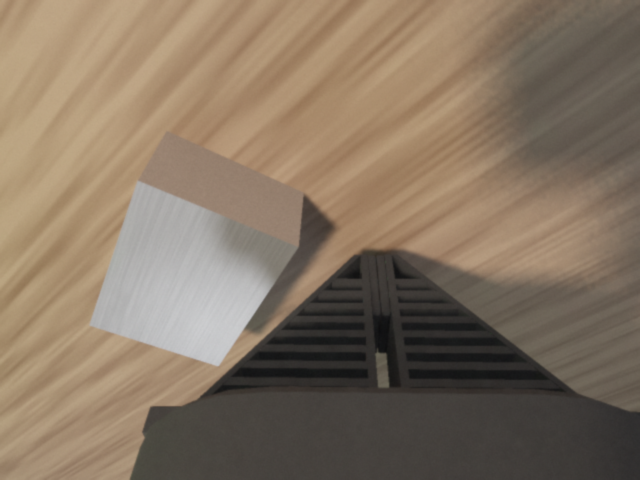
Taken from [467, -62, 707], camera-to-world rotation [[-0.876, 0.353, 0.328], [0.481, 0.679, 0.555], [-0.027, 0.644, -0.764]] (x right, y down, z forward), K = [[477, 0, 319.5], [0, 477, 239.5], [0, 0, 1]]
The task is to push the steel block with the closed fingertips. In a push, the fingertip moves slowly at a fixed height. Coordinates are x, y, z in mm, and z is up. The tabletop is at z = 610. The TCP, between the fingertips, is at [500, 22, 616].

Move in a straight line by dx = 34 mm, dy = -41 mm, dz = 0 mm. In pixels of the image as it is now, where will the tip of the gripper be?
[177, 214]

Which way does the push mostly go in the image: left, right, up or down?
left

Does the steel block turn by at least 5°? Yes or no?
Yes
